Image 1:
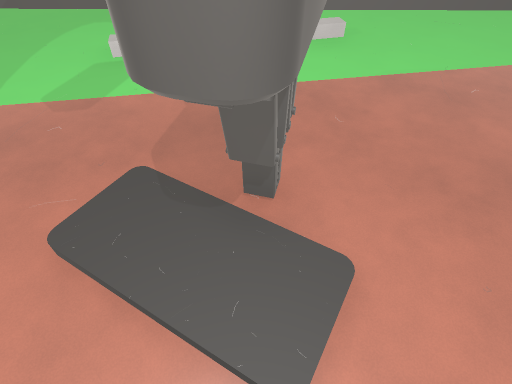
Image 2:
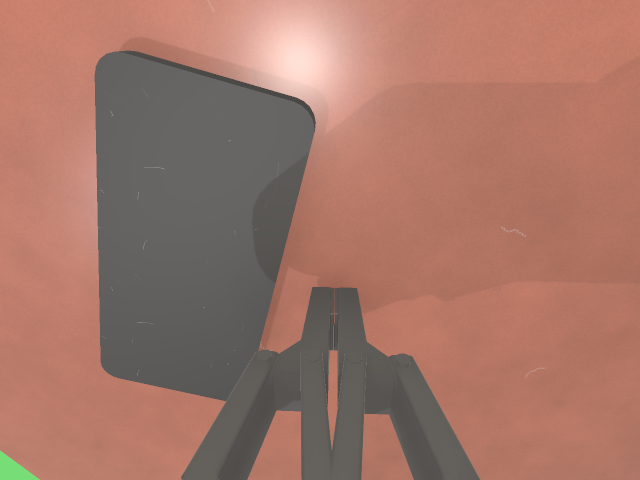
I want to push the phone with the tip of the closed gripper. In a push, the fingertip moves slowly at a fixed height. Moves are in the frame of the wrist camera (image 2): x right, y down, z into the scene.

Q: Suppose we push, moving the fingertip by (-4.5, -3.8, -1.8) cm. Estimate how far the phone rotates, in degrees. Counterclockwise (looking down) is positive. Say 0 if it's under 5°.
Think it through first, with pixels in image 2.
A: The push goes from (334, 305) to (215, 214).
In image 2, it goes mostly left.
The center of mass is at (191, 263).
The push's line passes above the center of mass.
Pushing left, above the center of mass, turns it counterclockwise.
Answer: 27
